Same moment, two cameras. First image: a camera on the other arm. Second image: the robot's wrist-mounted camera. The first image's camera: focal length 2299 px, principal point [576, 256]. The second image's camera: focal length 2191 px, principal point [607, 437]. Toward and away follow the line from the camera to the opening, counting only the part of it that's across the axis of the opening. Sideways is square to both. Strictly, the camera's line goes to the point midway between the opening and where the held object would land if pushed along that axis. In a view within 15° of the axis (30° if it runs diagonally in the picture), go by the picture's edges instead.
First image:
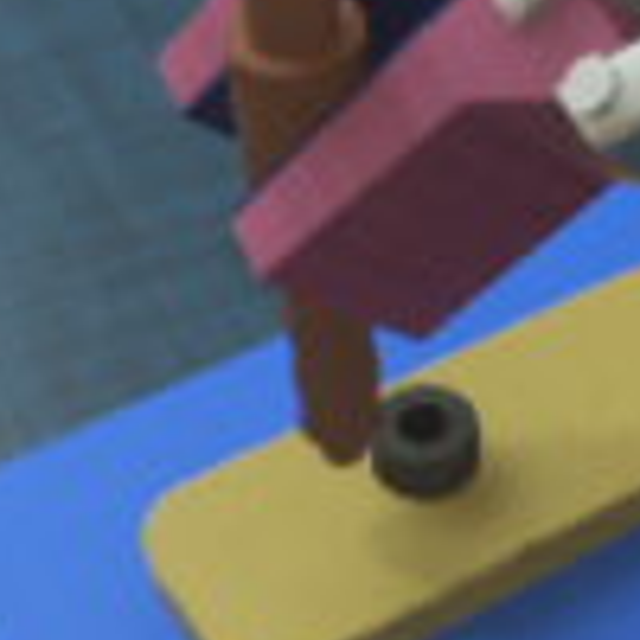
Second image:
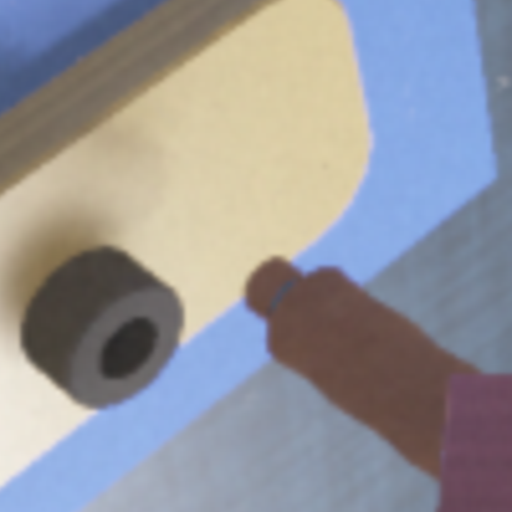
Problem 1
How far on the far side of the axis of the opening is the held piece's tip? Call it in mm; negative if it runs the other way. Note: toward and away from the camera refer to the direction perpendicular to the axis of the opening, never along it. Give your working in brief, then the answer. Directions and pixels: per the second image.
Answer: The second image: tip at [265, 283], opening at [128, 348]
The first image: tip at [345, 449], opening at [423, 423]
Let g be the gap along the axis, d the offset away from the second image's camera, and s the offset downward in the second image
s ≈ -10.9 mm
In the second image it looks 4.7 mm out along the axis: 0.8 g + 0.59 d + 0.02 s = 4.7
In the first image it looks -8.2 mm across the axis (right is positive): -0.78 d + 0.63 s = -8.2
Solving: g = 4.9 mm, d = 1.7 mm
=> 1.7
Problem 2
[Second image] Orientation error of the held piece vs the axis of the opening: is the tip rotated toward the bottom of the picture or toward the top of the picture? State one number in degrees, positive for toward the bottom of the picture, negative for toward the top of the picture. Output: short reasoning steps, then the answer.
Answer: Tip at [265, 283]
10 mm back along its center line: [352, 347]
If it were straight, that would be at [350, 348]
The difference has a component of 1.9 px toward the top of the picture
At about 12.87 px/mm, that's 1.9 / 12.87 = 0.1 mm
Its rear end leans asin(0.1 / 10) = 1° that way, so its tip points toward the bottom of the picture
=> 1
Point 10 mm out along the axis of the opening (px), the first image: [420, 360]
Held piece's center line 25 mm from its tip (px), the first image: [324, 278]
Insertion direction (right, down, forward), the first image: [-0.02, 0.71, 0.70]
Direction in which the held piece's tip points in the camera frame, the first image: [0.01, 0.71, 0.70]
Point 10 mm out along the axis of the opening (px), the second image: [210, 416]
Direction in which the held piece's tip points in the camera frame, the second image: [-0.74, -0.53, 0.41]
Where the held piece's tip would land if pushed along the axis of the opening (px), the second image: [225, 252]
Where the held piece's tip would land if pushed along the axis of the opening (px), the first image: [347, 479]
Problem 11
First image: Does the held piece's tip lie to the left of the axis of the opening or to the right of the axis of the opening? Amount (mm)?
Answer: 8.4 mm left
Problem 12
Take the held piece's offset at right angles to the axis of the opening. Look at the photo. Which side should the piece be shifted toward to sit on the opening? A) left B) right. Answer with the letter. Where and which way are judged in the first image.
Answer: B
